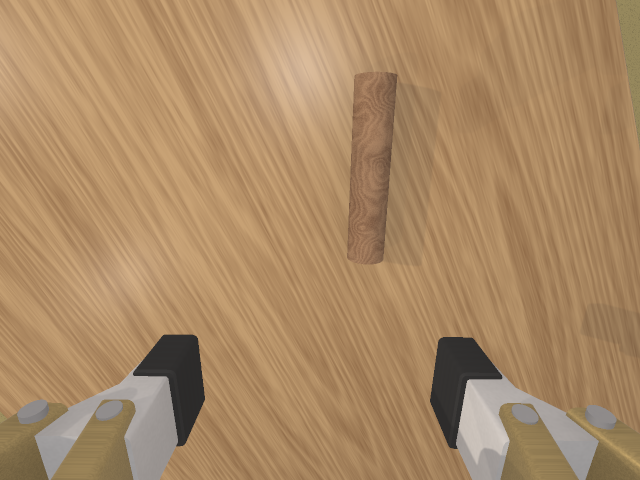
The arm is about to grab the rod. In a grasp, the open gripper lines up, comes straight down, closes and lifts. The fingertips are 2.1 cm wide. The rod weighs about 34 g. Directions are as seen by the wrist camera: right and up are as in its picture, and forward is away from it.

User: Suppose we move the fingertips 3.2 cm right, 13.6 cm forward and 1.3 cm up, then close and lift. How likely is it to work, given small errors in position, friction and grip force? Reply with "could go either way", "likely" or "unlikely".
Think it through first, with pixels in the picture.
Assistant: Open fingertips: (316, 275) and (411, 276)
Their height above the table: 1.0 cm
Way in: clear.
Between the pads: nothing. They close 0.4 cm to the side of it.
Answer: unlikely

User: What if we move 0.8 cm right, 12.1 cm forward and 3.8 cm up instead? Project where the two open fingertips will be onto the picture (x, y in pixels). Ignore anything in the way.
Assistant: (279, 239) and (381, 240)

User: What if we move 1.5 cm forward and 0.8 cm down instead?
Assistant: (218, 373) and (417, 375)
